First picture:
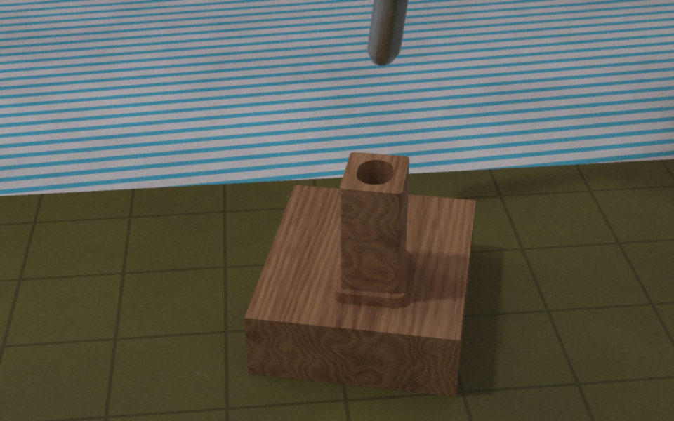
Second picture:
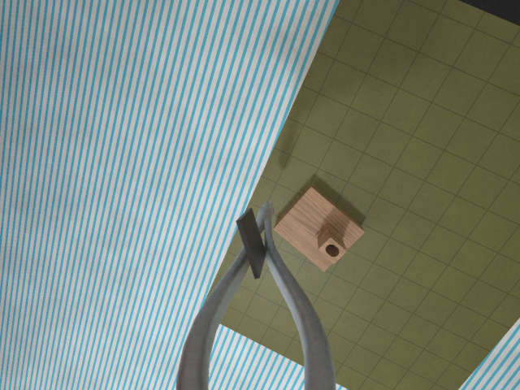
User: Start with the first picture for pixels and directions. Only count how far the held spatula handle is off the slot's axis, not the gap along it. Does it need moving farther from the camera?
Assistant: No.
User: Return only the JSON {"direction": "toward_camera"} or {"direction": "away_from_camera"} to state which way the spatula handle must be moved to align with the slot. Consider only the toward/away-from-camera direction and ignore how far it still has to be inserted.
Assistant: {"direction": "toward_camera"}
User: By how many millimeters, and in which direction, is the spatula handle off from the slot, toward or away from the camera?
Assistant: 73.5 mm away from the camera
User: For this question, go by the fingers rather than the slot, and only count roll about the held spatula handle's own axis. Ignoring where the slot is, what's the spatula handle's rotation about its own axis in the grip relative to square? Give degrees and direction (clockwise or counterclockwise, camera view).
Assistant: 18° counterclockwise
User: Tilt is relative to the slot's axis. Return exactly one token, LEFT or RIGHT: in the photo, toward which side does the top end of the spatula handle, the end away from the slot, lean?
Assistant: RIGHT
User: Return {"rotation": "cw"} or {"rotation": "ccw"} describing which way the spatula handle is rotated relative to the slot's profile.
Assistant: {"rotation": "cw"}
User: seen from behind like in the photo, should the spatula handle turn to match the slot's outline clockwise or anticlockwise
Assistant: anticlockwise
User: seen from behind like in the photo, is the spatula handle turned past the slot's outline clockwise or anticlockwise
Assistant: clockwise
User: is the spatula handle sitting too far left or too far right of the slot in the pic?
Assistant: too far right
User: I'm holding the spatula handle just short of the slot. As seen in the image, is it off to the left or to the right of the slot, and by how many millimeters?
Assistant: To the right, 1.6 mm
